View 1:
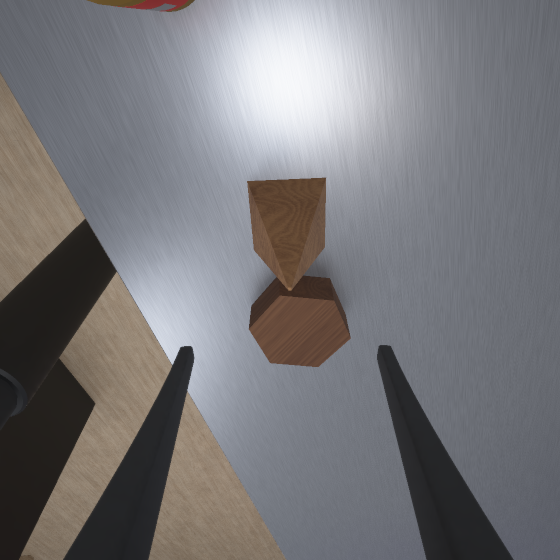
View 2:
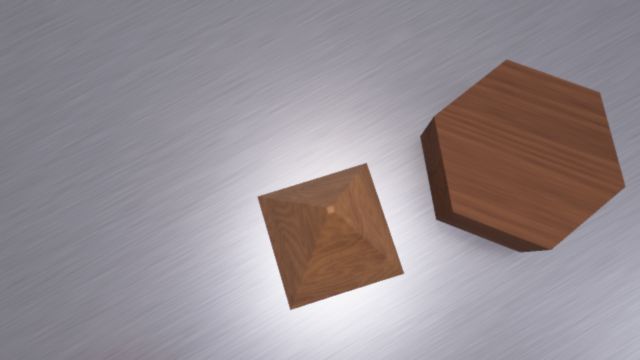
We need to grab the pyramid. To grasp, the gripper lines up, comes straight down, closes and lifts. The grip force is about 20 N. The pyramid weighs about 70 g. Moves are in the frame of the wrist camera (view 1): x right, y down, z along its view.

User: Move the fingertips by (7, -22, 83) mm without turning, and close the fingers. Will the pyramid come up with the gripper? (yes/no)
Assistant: yes

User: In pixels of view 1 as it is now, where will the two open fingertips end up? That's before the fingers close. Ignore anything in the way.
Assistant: (237, 286) and (352, 286)

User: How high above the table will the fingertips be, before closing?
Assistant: 93 mm

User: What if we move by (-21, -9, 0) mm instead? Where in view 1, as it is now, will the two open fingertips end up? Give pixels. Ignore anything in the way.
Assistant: (136, 329) and (320, 328)
